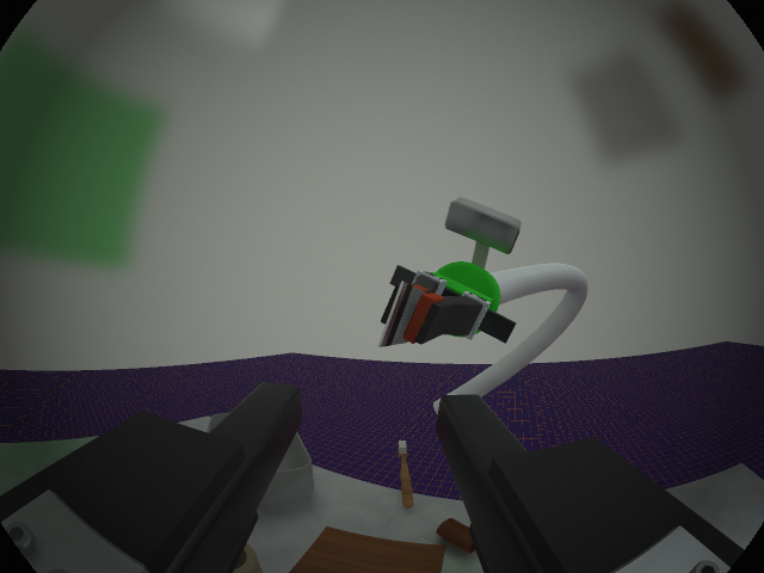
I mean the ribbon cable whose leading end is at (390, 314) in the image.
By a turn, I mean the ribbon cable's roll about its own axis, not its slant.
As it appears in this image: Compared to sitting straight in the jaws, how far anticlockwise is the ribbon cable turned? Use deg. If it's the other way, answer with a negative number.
7.0
